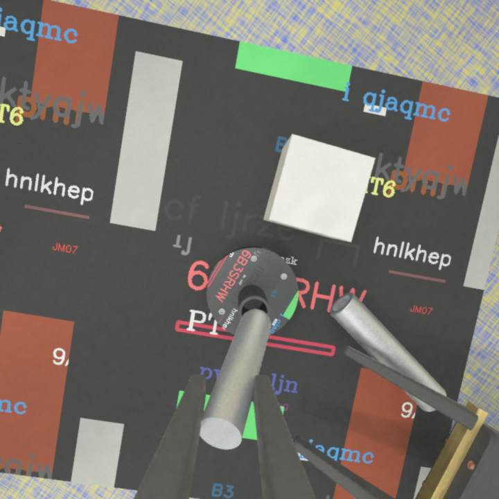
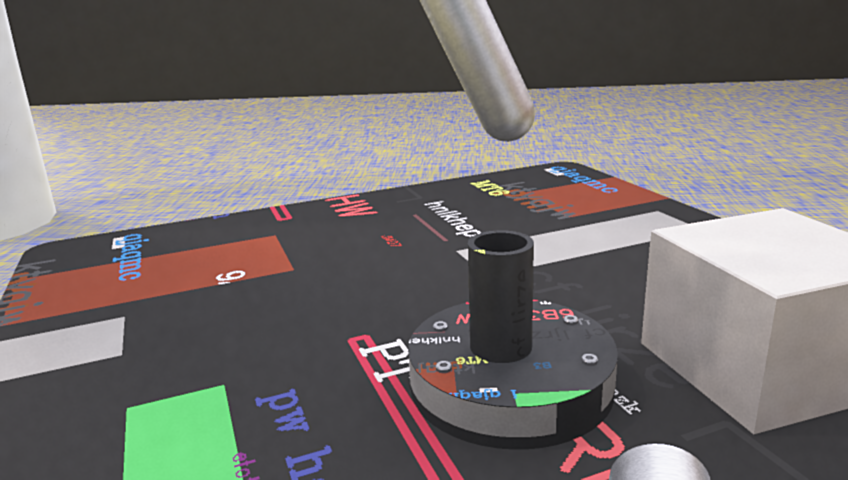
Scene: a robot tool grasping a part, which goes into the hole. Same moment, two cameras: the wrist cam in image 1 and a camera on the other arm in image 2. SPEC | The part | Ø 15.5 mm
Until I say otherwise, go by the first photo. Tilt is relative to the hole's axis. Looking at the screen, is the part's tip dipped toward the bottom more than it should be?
No
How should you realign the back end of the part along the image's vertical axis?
Tilt it up
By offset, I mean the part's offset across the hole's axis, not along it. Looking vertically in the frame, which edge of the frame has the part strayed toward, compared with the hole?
The top edge
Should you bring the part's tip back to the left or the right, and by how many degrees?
The left, 15°
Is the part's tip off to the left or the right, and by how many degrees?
The right, 15°
